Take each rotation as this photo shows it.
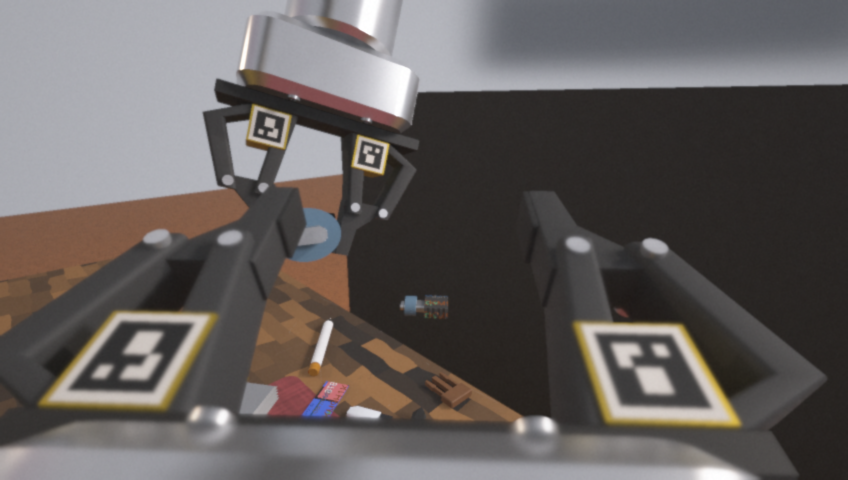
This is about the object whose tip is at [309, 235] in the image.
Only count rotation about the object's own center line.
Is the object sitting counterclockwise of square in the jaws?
Yes

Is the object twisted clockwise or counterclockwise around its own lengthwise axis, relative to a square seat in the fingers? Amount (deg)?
Counterclockwise, 17°
